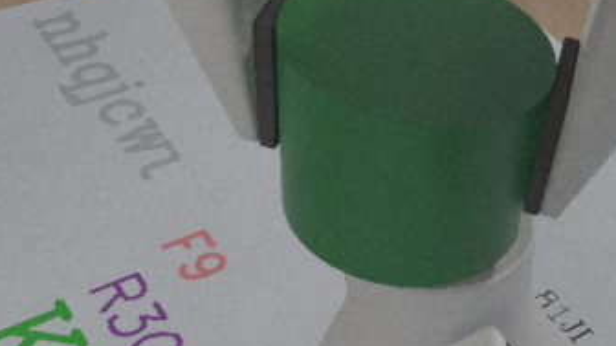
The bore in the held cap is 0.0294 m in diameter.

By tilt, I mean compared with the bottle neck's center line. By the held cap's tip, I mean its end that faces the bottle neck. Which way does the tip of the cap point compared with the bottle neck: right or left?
Left

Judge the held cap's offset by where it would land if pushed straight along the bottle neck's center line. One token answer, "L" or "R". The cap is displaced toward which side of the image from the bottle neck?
L

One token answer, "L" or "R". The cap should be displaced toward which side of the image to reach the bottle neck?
R

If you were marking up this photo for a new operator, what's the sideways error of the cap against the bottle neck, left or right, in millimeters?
Left, 4.6 mm
